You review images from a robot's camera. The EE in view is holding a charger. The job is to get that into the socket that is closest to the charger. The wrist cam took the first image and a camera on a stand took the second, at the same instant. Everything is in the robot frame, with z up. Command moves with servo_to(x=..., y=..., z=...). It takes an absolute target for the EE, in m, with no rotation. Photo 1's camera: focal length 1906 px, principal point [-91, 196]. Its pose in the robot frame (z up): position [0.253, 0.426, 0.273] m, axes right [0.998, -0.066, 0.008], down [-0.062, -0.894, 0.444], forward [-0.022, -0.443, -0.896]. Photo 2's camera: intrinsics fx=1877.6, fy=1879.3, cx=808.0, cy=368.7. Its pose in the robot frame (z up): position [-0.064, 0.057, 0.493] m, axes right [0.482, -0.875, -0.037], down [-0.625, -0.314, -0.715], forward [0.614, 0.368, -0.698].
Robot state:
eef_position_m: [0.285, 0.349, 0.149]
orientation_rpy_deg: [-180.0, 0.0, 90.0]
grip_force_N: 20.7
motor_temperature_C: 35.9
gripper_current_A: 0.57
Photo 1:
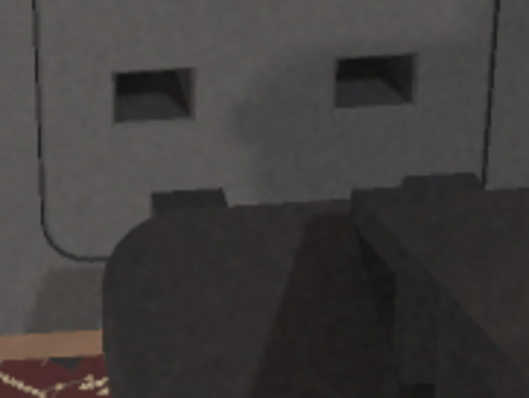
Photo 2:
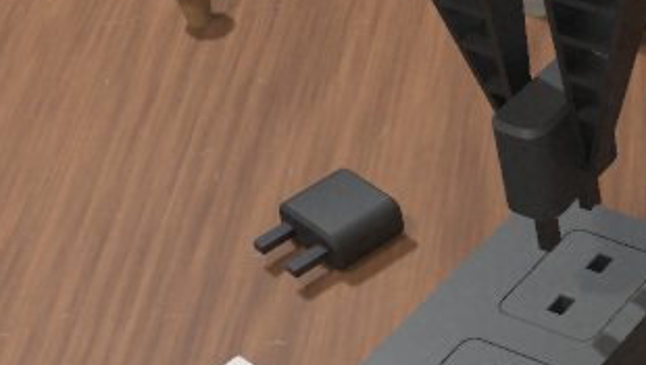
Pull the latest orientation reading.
[-180.0, 0.0, 90.0]
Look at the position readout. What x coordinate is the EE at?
0.285 m
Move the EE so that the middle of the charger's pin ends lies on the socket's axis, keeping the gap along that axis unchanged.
servo_to(x=0.285, y=0.349, z=0.149)
